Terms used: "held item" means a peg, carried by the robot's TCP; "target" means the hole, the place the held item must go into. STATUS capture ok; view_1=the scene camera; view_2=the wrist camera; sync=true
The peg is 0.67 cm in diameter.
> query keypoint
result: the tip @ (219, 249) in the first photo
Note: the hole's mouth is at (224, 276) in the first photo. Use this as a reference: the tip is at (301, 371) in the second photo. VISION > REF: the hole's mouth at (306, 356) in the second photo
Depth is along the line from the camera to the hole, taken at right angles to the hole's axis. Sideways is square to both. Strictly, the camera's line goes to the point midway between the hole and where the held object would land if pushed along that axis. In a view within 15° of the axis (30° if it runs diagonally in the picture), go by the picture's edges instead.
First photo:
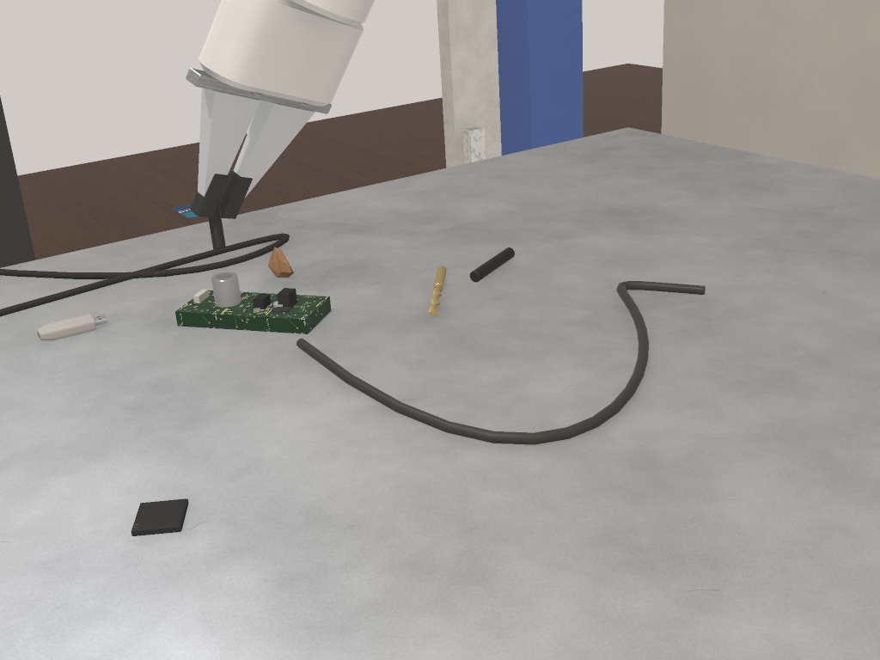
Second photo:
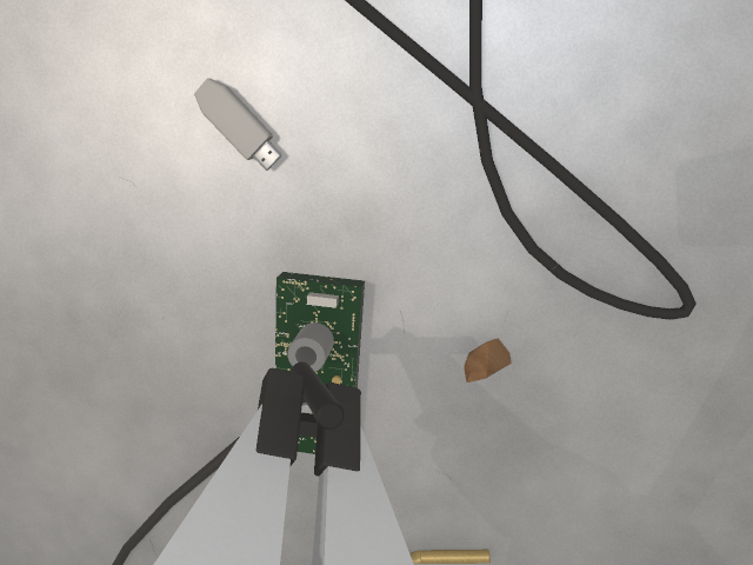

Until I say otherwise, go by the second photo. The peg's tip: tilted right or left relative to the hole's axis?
Left

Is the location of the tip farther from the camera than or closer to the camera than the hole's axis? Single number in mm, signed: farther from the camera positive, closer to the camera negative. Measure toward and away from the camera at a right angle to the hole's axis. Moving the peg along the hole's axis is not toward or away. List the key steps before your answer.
The second photo: tip at (301, 371), hole at (306, 356)
The first photo: tip at (219, 249), hole at (224, 276)
Let g be the gap along the axis, d the offset away from the second photo's camera, and s the offset to the right in the second photo
s ≈ 1.2 mm
In the second photo it looks 5.0 mm out along the axis: 0.5 g + 0.87 d - 0.01 s = 5.0
In the first photo it looks 14.2 mm out along the axis: 0.95 g - 0.26 d + 0.18 s = 14.2
Solving: g = 14.1 mm, d = -2.3 mm
Answer: -2.3

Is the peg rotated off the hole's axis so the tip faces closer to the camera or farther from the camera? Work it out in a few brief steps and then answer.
Tip at (301, 371)
30 mm back along its center line: (319, 398)
If it were straight, that would be at (270, 423)
The difference has a component of 37.7 px closer to the camera
At about 3.18 px/mm, that's 37.7 / 3.18 = 11.9 mm
Its tail end leans asin(11.9 / 30) = 23° that way, so its tip points farther from the camera
Answer: Farther
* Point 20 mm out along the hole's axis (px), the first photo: (219, 240)
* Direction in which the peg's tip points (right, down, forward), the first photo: [0.17, 0.98, -0.08]
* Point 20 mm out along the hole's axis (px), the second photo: (289, 383)
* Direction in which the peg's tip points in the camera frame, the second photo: [-0.30, -0.07, 0.95]
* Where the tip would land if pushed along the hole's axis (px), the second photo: (311, 352)
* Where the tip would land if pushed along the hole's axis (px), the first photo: (223, 274)

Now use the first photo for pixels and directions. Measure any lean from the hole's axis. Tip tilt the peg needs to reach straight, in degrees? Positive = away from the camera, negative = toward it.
+28°

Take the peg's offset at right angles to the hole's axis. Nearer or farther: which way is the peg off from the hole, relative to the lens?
Farther

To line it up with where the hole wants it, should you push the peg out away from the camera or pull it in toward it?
Pull in
